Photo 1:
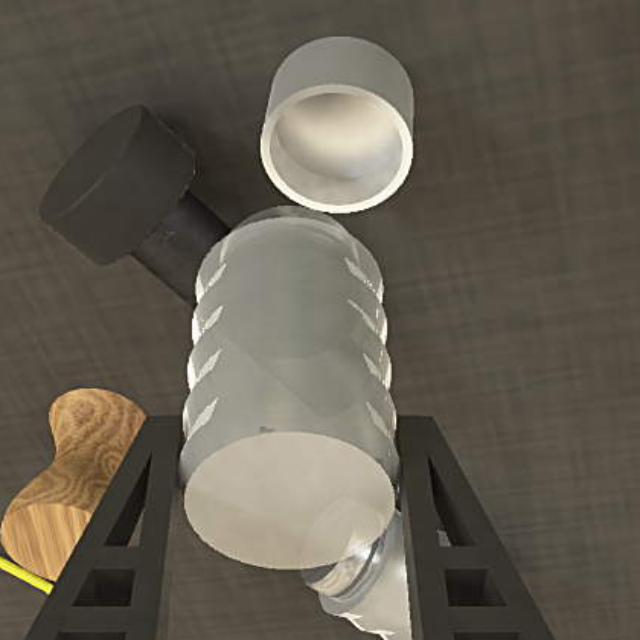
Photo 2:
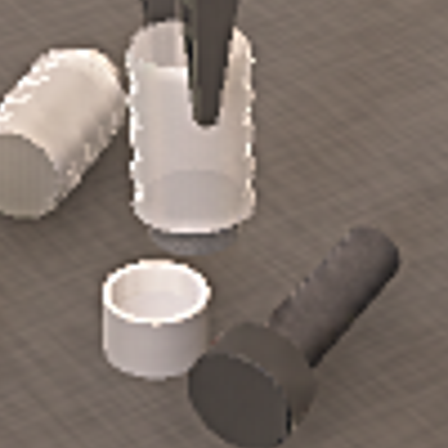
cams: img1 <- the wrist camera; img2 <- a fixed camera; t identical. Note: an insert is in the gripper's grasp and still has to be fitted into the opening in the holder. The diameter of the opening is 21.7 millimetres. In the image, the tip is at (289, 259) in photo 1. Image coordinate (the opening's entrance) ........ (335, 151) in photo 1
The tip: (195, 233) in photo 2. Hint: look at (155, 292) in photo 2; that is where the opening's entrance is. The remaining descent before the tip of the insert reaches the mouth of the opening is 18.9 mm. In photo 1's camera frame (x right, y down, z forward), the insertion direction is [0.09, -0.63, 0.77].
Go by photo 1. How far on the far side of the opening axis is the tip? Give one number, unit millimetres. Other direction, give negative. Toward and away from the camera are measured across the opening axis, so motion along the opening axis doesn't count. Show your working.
Photo 1: tip at (289, 259), opening at (335, 151)
Photo 2: tip at (195, 233), opening at (155, 292)
Let g be the gap along the axis, d the offset away from photo 1's camera, and s the offset to the right in photo 1
s ≈ -5.0 mm
In photo 1 it looks 17.3 mm out along the axis: 0.55 g + 0.84 d + 0.02 s = 17.3
In photo 2 it looks 13.4 mm out along the axis: 0.81 g + 0.11 d + 0.58 s = 13.4
Solving: g = 19.0 mm, d = 8.3 mm
Answer: 8.3
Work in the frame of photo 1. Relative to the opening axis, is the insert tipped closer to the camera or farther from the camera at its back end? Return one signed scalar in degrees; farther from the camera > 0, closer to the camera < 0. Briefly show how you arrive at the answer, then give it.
Tip at (289, 259)
30 mm back along its center line: (289, 397)
If it were straight, that would be at (268, 397)
The difference has a component of 2.1 px closer to the camera
At about 5.23 px/mm, that's 2.1 / 5.23 = 0.4 mm
Its back end leans asin(0.4 / 30) = 1° that way, so its tip points farther from the camera
Answer: -1
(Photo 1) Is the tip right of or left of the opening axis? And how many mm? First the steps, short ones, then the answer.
Tip at (289, 259), opening at (335, 151)
Gap along the axis ≈ 18.9 mm
Pushed straight in, it lands at (300, 189)
Its miss has a component of 30.4 px left
Scale that way ≈ 6.07 px/mm
Offset = 30.4 / 6.07 = 5.0 mm
Answer: left, 5.0 mm
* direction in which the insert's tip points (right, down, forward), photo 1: [0.00, -0.63, 0.78]
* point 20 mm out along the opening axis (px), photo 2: (154, 221)
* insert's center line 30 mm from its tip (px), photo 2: (191, 117)
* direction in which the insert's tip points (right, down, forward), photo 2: [0.02, 0.88, 0.48]
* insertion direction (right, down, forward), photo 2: [-0.02, 0.83, 0.55]
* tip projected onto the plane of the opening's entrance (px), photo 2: (195, 299)
